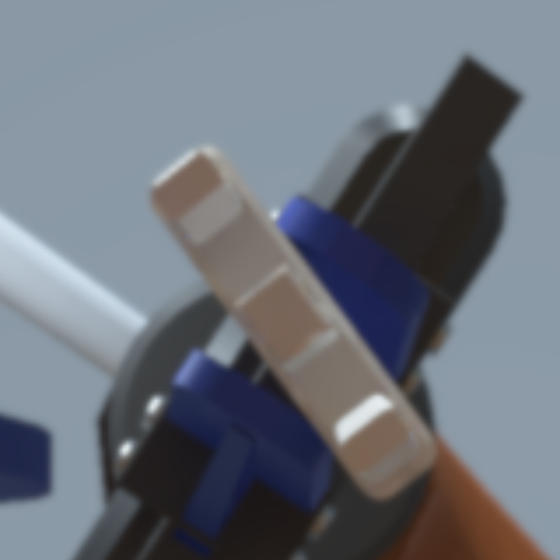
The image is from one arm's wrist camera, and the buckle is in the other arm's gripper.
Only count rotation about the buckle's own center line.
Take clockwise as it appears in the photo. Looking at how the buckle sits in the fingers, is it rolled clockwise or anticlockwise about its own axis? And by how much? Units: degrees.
20° clockwise

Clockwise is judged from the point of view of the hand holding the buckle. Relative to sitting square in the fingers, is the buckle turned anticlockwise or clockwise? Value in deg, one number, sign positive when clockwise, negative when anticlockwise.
-20

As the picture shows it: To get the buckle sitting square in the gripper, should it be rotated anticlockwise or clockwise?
Anticlockwise

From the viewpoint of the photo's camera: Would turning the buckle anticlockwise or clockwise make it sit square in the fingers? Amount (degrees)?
20° anticlockwise
